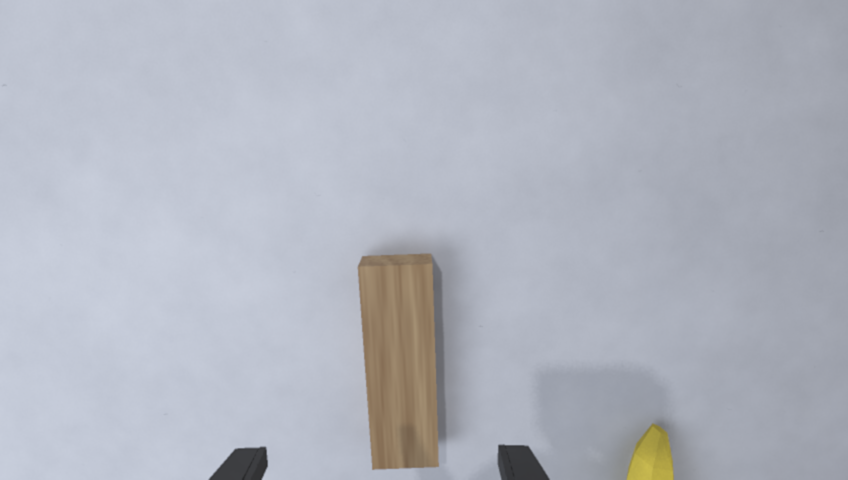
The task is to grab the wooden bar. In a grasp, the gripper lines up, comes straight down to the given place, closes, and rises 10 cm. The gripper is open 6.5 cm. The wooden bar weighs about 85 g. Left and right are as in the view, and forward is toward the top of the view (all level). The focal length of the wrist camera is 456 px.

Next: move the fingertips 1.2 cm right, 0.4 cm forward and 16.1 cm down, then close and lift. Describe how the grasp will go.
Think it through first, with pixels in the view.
Open fingertips: [368, 270] and [472, 270]
Their height above the table: 0.5 cm
Way in: a finger hits the wooden bar at [363, 284].
Answer: A finger hits the wooden bar on the way in.
